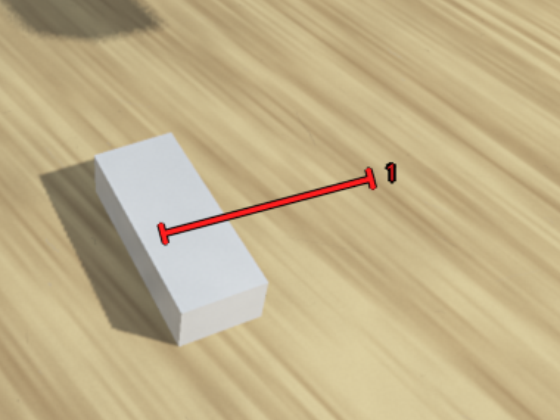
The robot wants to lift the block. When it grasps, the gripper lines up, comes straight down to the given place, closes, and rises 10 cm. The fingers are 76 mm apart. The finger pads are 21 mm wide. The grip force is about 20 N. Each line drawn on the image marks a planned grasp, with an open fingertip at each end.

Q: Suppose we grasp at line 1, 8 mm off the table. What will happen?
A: A finger hits the block on the way in.
